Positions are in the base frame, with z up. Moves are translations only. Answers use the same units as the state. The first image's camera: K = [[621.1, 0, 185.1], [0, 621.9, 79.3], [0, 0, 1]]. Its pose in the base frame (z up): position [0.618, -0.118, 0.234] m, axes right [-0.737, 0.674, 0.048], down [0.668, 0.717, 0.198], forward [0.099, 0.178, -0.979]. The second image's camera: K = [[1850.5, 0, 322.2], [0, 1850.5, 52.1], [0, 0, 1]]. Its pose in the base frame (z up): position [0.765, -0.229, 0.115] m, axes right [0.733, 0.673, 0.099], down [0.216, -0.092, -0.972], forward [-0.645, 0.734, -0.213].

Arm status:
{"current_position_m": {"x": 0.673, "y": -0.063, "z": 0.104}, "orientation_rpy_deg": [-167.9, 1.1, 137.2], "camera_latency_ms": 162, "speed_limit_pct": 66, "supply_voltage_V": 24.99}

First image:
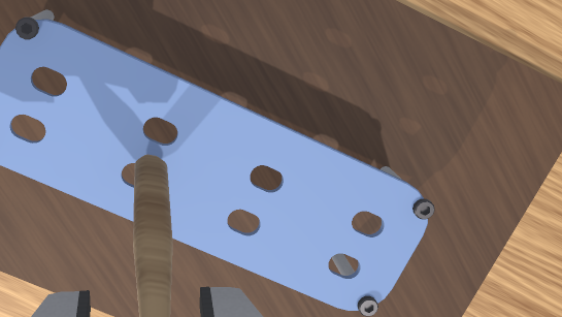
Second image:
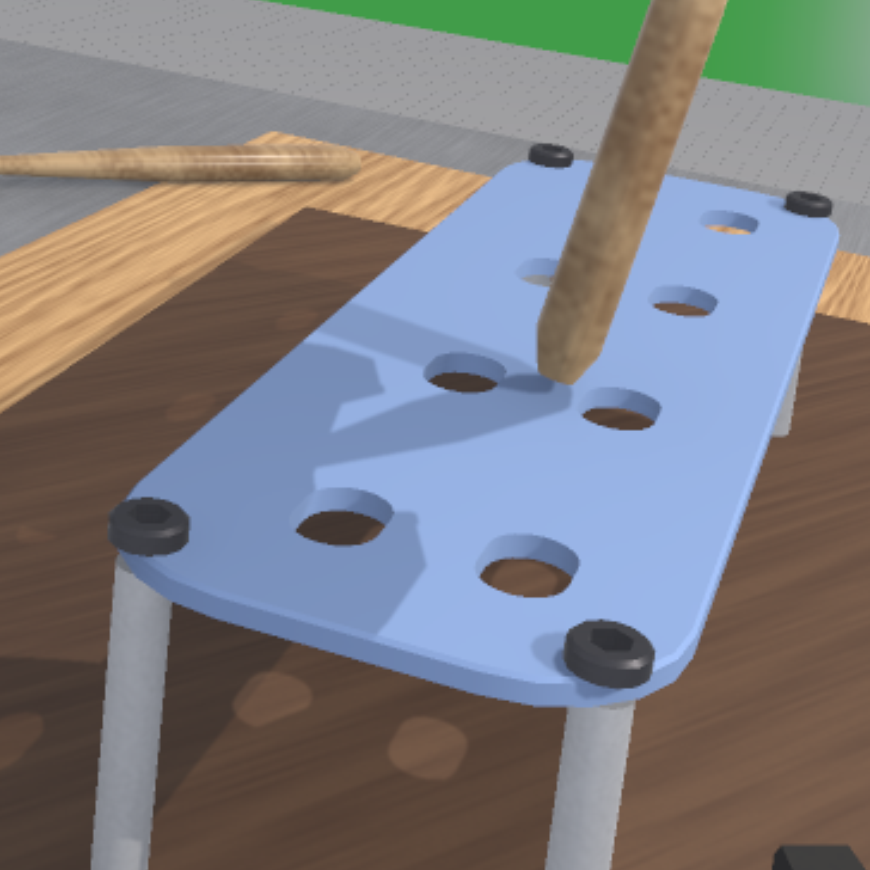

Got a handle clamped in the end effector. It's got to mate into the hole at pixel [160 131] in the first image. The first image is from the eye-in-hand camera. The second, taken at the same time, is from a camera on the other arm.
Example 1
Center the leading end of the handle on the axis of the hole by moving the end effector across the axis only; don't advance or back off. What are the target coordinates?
{"x": 0.664, "y": -0.068, "z": 0.104}
